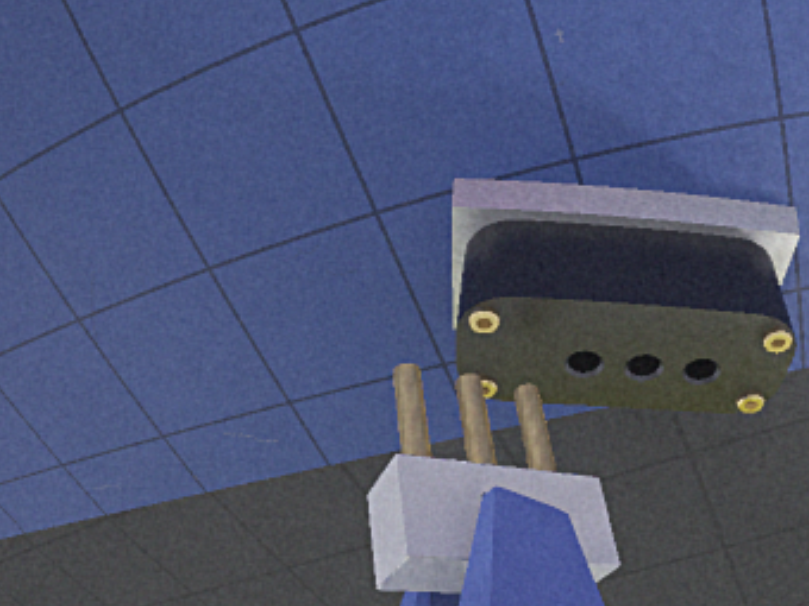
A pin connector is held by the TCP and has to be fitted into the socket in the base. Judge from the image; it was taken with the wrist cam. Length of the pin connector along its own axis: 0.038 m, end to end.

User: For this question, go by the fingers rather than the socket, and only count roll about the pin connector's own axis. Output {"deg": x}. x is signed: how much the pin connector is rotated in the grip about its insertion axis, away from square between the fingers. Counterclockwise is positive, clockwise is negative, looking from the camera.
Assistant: {"deg": 6}

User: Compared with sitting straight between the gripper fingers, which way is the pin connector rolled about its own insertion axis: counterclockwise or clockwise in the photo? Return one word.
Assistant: counterclockwise

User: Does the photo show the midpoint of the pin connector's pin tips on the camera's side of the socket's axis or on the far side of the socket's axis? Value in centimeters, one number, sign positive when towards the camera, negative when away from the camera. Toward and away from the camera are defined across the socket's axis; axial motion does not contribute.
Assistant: 1.1

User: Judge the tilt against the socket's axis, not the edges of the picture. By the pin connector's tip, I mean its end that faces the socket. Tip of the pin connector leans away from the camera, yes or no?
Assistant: No

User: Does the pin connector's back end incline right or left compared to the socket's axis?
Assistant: right

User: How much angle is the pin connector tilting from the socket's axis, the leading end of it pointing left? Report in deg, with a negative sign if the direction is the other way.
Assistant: 11

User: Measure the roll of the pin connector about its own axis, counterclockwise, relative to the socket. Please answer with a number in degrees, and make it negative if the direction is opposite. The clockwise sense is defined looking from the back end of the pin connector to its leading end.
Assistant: -26

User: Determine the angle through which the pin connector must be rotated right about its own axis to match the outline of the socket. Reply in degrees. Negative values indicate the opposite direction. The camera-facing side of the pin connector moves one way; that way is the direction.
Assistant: -26

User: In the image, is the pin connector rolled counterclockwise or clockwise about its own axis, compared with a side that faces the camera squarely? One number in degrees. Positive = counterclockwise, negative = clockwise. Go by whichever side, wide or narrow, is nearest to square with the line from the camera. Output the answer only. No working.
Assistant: -31
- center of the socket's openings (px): (643, 368)
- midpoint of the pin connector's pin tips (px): (468, 381)
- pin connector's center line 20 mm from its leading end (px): (485, 478)
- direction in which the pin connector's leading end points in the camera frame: [-0.18, -0.86, 0.48]
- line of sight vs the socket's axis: 48°
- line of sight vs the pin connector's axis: 55°
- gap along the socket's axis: 1.3 cm
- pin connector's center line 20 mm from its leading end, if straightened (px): (461, 473)
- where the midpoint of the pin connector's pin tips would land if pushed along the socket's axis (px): (472, 331)
